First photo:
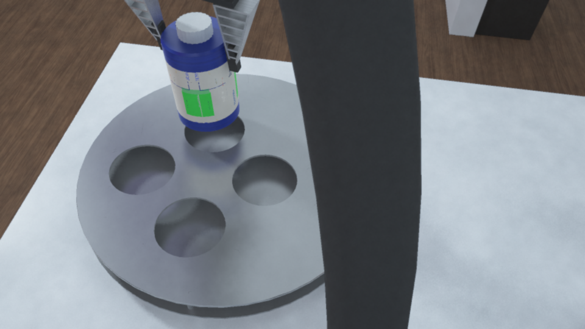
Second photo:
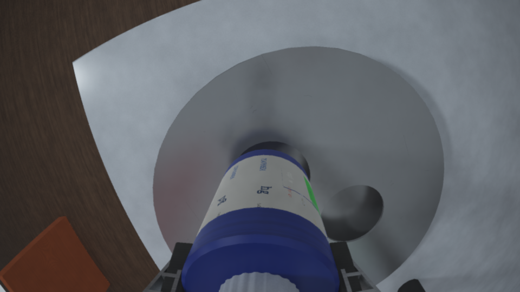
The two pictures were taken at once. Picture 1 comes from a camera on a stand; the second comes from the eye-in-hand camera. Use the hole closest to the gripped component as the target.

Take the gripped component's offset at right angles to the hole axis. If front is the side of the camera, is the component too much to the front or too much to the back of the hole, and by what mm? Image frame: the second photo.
Too much to the front, 2.5 mm.

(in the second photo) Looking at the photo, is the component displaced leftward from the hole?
Yes

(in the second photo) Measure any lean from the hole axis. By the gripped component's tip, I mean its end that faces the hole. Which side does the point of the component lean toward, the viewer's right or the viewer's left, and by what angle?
The viewer's right, 2°
